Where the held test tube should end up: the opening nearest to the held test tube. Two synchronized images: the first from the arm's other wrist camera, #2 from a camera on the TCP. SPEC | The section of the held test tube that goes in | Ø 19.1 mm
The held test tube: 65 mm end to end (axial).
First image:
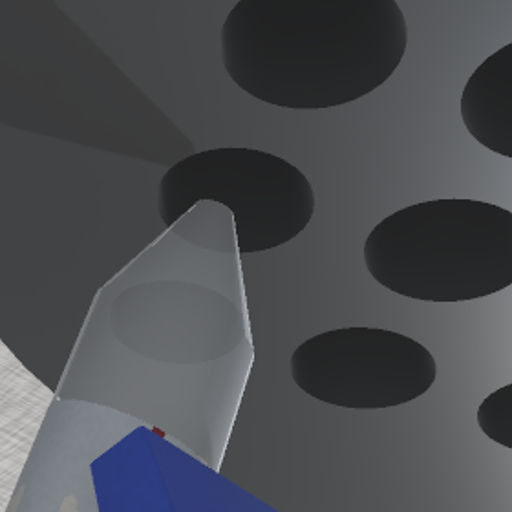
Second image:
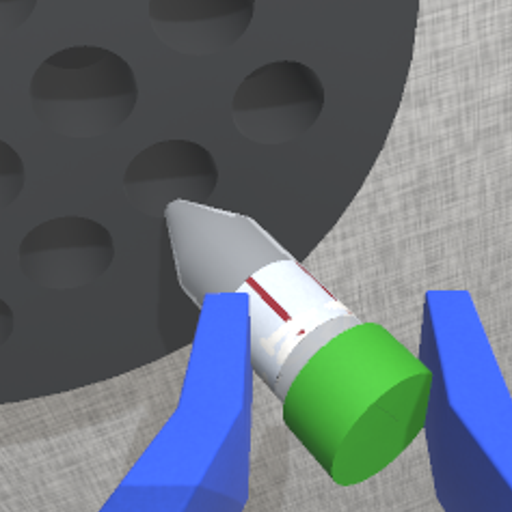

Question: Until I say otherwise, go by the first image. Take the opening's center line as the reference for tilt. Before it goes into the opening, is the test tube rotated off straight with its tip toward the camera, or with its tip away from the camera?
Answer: It's rotated with its tip toward the camera.
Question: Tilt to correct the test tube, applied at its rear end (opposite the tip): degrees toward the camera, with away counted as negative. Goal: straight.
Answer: 11°
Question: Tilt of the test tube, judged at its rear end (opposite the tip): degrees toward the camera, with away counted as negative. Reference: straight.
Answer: -11°
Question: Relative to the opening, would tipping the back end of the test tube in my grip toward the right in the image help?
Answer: Yes
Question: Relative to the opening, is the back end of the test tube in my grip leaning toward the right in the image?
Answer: No
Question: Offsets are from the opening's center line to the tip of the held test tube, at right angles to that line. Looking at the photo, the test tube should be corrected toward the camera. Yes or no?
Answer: No
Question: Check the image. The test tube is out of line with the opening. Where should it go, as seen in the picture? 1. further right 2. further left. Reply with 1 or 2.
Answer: 1
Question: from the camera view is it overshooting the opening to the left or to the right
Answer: to the left
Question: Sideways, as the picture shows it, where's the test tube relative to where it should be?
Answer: Too far left
